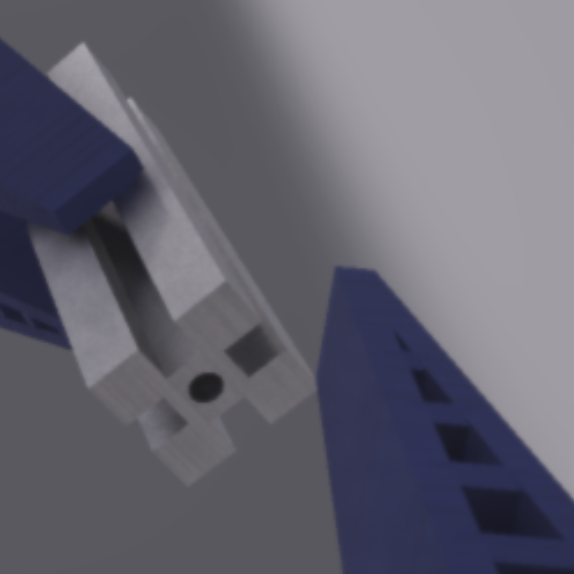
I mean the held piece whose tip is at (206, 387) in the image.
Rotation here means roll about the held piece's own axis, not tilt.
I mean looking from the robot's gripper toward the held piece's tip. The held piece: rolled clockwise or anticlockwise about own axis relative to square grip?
clockwise
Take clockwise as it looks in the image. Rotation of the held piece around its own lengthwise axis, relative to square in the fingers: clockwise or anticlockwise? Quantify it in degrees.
anticlockwise, 11 degrees
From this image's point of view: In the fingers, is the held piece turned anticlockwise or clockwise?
anticlockwise
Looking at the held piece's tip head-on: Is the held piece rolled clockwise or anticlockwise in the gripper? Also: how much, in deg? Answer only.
anticlockwise, 11 degrees
